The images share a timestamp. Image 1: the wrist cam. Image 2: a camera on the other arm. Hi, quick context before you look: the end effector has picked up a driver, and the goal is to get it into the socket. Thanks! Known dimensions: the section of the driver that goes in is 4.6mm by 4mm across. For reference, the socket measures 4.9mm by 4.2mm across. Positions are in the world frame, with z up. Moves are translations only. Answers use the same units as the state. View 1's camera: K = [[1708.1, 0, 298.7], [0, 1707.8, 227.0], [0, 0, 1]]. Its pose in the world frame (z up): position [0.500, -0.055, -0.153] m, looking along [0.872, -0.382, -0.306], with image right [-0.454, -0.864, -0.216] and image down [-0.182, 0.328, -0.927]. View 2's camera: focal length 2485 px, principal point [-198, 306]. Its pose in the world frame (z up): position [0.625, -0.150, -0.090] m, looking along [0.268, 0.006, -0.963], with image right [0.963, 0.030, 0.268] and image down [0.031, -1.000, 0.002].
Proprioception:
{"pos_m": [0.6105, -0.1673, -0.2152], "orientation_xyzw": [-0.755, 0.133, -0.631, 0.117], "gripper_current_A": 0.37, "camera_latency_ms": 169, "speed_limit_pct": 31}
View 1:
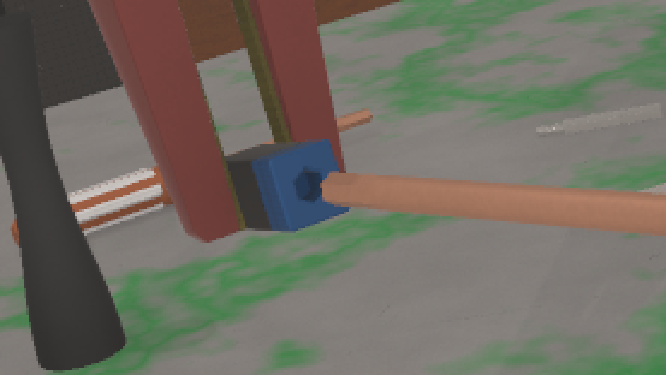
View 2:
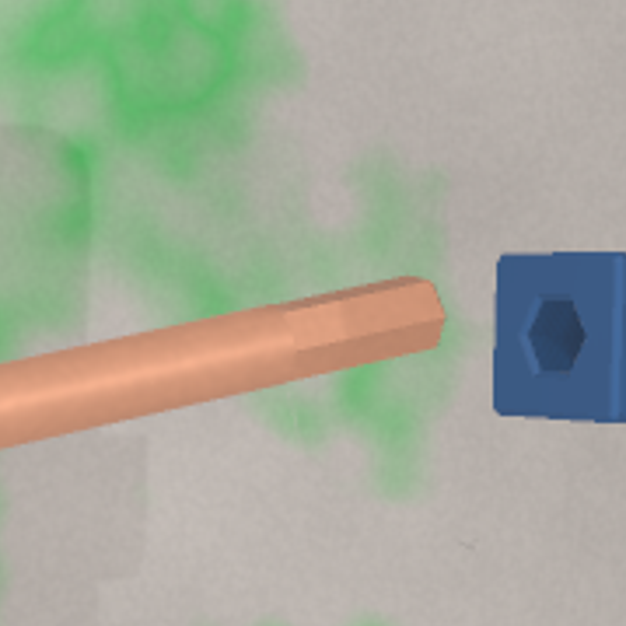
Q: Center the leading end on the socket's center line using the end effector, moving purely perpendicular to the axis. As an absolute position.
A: [0.6105, -0.1685, -0.2151]
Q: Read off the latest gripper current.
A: 0.37 A
